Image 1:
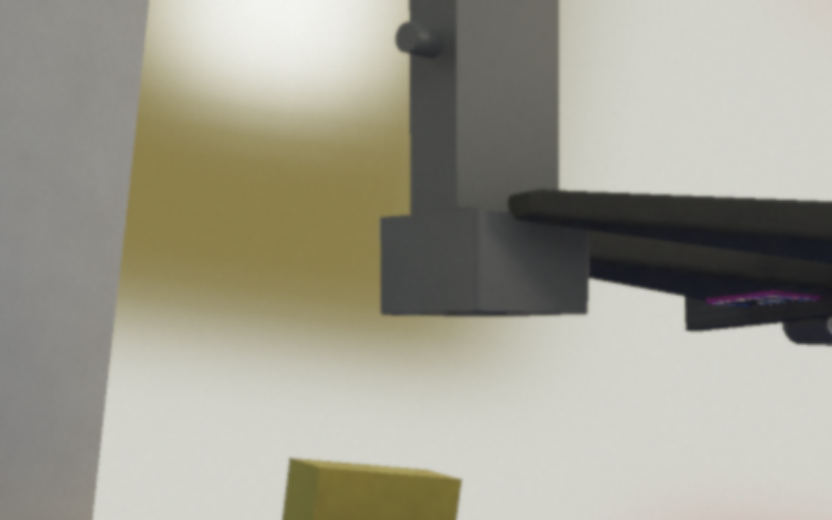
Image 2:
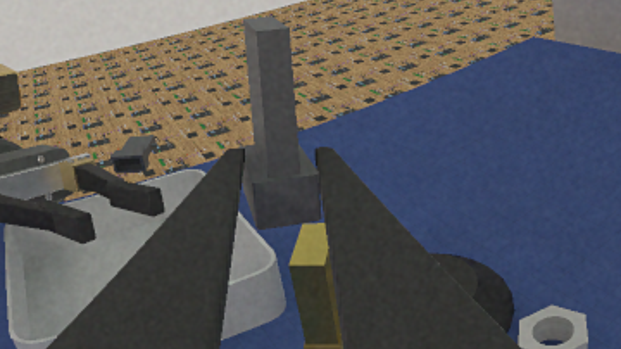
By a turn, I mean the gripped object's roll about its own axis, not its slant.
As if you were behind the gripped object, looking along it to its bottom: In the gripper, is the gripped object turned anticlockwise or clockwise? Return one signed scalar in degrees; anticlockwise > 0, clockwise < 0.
+11
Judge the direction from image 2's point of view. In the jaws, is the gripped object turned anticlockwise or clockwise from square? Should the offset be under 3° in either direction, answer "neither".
anticlockwise
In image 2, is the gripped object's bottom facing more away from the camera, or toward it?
away
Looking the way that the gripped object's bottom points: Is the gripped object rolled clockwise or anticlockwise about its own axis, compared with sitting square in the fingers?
anticlockwise
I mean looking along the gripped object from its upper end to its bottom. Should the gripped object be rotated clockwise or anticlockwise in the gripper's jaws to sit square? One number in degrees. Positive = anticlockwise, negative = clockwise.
-11
